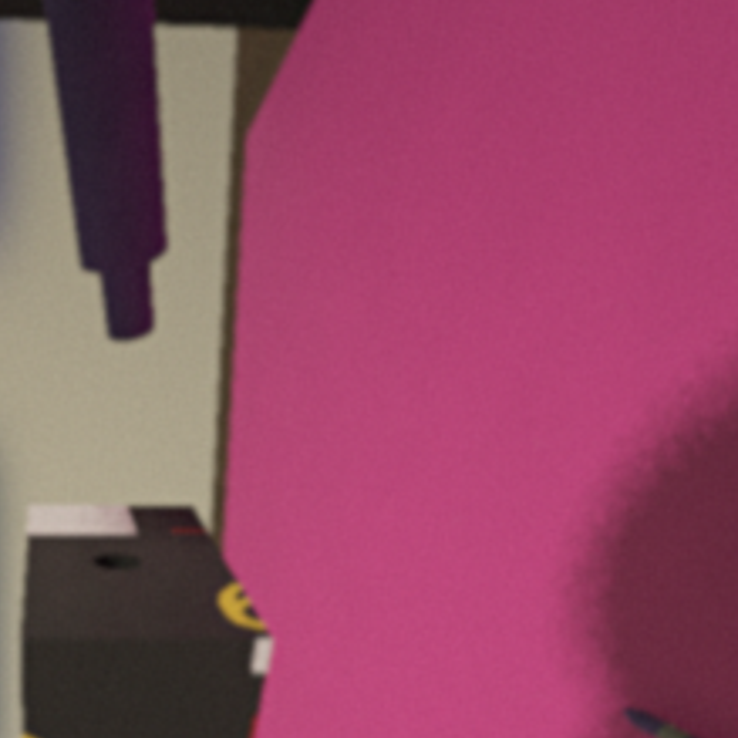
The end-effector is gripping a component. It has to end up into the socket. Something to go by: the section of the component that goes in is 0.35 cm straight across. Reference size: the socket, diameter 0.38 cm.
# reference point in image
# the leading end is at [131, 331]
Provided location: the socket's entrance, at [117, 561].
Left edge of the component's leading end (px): [106, 335]
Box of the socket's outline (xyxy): [92, 554, 142, 569]
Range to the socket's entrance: 6.3 cm
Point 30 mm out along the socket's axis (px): [146, 13]
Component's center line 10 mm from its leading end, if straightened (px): [140, 149]
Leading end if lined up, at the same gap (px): [129, 337]
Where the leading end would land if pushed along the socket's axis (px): [119, 540]

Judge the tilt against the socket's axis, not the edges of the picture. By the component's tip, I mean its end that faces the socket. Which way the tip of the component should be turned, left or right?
It should be turned to the left.

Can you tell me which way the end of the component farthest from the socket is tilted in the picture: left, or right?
Left

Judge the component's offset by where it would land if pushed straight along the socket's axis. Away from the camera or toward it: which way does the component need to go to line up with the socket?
toward

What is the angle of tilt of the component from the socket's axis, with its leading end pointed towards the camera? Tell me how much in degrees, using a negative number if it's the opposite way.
-17.2

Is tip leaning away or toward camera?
away
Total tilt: 19.6 deg
